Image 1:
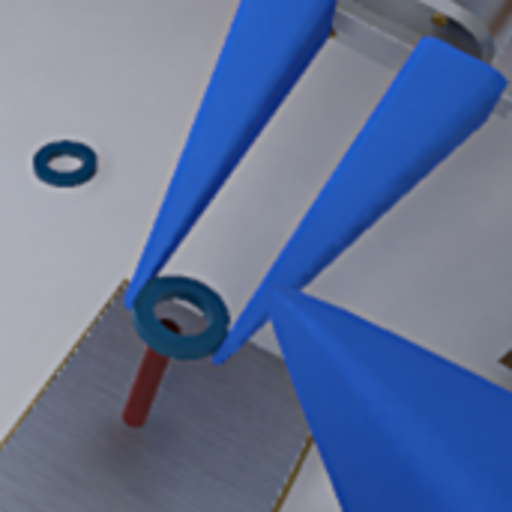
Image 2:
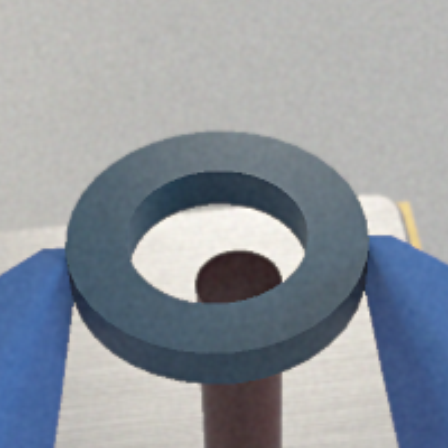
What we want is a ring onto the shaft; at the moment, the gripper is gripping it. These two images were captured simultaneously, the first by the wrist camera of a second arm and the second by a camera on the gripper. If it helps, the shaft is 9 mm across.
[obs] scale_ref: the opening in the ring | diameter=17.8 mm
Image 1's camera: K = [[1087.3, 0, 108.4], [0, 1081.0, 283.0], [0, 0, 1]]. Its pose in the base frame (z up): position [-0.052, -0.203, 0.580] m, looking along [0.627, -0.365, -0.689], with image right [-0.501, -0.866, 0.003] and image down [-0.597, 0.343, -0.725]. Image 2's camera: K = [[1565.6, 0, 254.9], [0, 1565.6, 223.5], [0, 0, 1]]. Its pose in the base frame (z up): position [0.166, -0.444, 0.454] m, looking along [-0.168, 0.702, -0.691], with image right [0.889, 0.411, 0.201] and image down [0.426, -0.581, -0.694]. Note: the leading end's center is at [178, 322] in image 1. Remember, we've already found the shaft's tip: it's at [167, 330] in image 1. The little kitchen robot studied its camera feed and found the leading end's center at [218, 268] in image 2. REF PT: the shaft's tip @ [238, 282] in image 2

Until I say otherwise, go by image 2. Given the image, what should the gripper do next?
It's lined up and straight, so slide it straight on.
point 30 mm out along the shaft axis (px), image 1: [191, 267]
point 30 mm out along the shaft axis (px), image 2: [233, 59]
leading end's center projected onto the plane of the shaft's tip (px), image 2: [219, 295]
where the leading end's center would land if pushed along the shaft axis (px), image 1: [175, 330]
